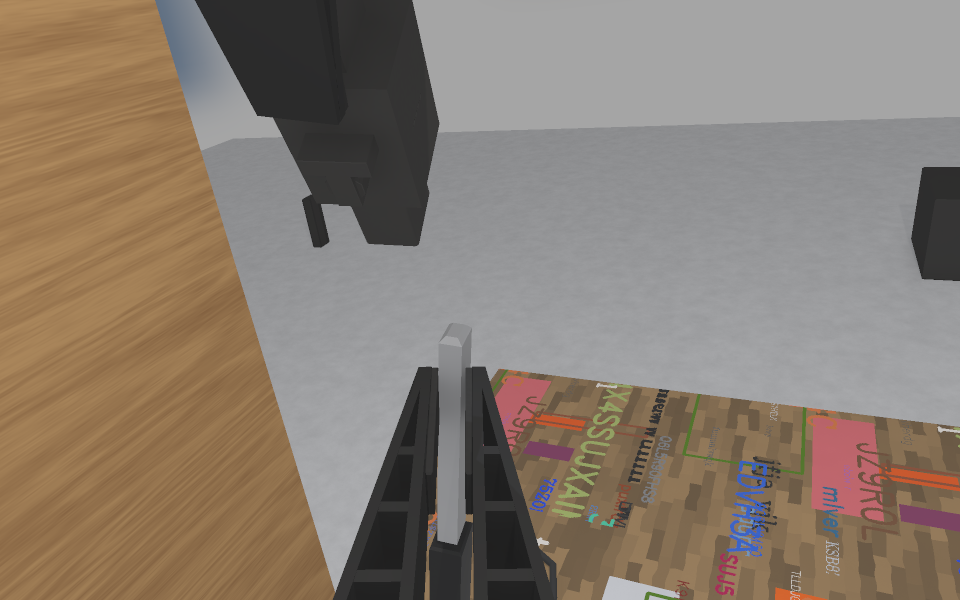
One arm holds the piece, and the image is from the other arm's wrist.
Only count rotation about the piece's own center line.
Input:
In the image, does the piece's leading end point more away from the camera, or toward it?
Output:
away
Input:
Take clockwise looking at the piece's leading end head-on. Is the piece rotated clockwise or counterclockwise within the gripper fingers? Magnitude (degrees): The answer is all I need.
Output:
clockwise, 4 deg
